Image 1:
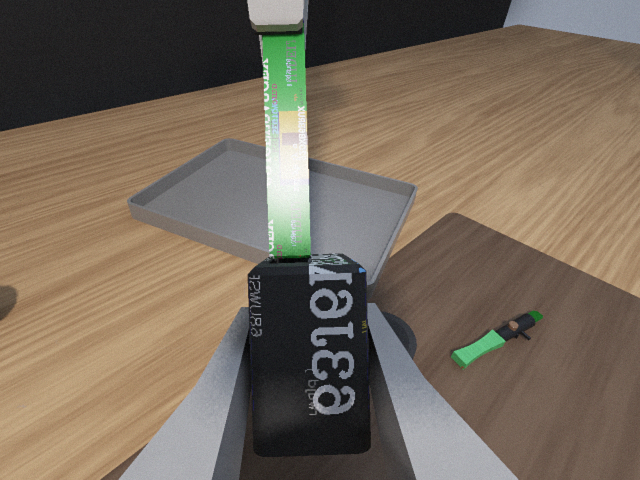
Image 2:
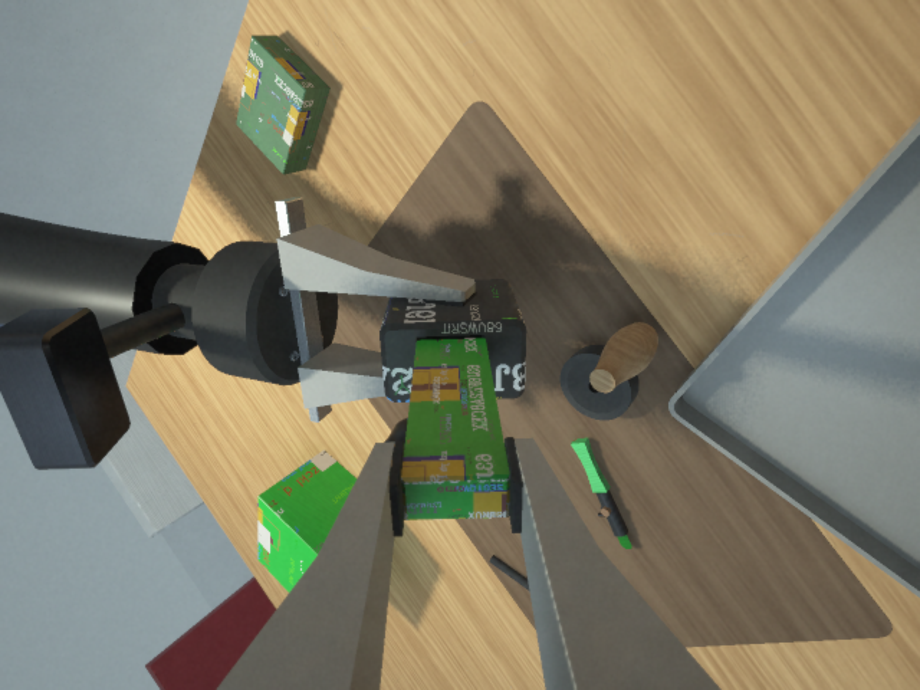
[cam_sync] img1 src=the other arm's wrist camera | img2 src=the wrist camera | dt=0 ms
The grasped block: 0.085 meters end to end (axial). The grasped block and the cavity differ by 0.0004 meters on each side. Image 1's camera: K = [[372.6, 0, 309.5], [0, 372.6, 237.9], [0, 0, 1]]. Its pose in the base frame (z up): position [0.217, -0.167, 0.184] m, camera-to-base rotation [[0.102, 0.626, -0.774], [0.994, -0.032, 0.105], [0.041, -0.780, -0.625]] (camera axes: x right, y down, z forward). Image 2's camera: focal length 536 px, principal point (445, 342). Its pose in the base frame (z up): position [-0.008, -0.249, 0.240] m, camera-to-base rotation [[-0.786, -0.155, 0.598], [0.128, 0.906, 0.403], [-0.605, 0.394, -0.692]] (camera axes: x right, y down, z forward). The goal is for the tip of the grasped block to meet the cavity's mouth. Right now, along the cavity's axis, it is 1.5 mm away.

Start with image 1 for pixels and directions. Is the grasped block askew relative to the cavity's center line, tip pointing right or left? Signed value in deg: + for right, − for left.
0
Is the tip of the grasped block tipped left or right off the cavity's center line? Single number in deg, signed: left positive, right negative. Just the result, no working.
0
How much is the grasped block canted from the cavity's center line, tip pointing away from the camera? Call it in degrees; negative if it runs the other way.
0
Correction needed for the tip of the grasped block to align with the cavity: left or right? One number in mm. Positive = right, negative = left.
0.0
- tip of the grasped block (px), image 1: (291, 255)
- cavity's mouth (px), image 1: (291, 259)
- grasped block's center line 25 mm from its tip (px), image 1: (289, 186)
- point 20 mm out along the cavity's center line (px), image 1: (290, 204)
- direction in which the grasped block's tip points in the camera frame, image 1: [0.03, 1.00, 0.02]
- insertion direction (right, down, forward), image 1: [0.03, 1.00, 0.02]
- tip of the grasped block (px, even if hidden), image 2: (451, 354)
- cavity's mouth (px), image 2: (451, 352)
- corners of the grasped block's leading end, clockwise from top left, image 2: (419, 341), (483, 339), (483, 366), (420, 368)
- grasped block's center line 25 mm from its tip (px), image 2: (452, 384)
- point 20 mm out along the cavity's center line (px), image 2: (452, 376)
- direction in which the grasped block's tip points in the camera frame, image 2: [0.00, -0.41, 0.91]
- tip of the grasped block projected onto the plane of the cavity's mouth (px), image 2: (451, 352)
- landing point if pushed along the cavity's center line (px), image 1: (291, 259)
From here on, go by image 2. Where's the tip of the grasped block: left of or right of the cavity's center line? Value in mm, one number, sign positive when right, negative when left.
0.0
